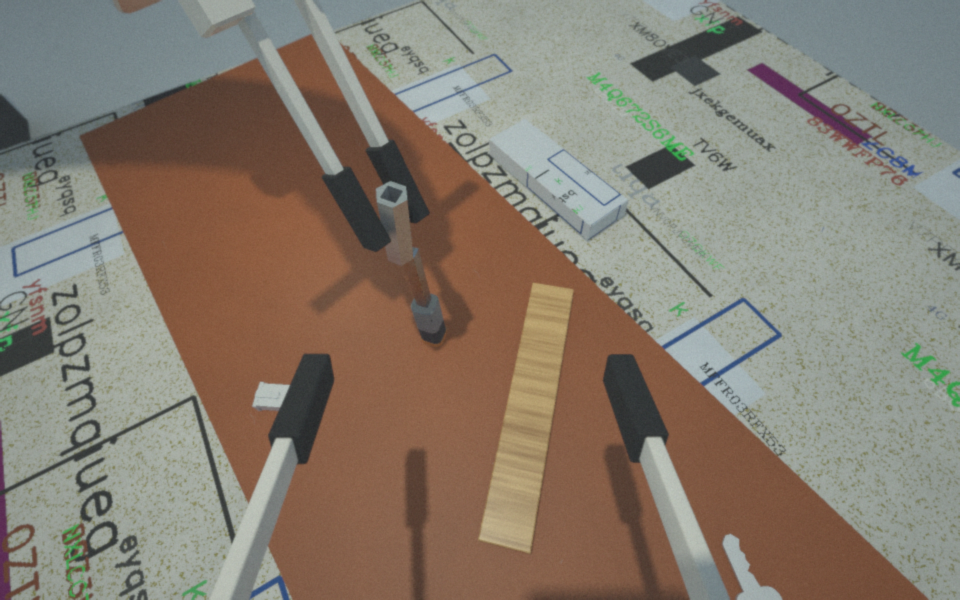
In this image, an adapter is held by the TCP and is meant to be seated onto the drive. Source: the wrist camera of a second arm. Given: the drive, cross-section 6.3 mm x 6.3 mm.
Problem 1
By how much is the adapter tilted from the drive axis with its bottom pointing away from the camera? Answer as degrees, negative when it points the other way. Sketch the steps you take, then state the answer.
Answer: If it were straight, the adapter would be seen about 38° from end-on
It's seen about 34° from end-on
Its rear end leans 38 - 34 = 4° closer to the camera, so its bottom points farther from the camera
Answer: +4
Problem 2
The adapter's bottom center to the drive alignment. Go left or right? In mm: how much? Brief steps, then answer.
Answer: Bottom at (400, 254), drive at (409, 250)
Gap along the axis ≈ 0.9 mm
Pushed straight on, it lands at (400, 255)
Its miss has a component of 9.5 px left
Scale that way ≈ 2.21 px/mm
Offset = 9.5 / 2.21 = 4.3 mm
Answer: Right, 4.3 mm
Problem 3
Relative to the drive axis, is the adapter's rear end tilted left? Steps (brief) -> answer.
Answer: Bottom at (400, 254)
30 mm back along its center line: (394, 212)
If it were straight, that would be at (386, 210)
The difference has a component of 7.1 px right
At about 2.51 px/mm, that's 7.1 / 2.51 = 2.8 mm
Its rear end leans asin(2.8 / 30) = 5° that way, so its bottom points left
Answer: No
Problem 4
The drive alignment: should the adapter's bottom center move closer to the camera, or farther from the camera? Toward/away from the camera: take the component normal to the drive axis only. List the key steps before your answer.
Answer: Bottom at (400, 254), drive at (409, 250)
Gap along the axis ≈ 0.9 mm
Pushed straight on, it lands at (400, 255)
Its miss has a component of 1.8 px closer to the camera
Scale that way ≈ 1.75 px/mm
Offset = 1.8 / 1.75 = 1.0 mm
Answer: Farther
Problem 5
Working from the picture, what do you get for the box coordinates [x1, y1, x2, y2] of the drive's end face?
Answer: [401, 245, 416, 256]
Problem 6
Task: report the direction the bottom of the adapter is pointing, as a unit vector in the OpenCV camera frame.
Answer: [-0.06, 0.48, 0.88]
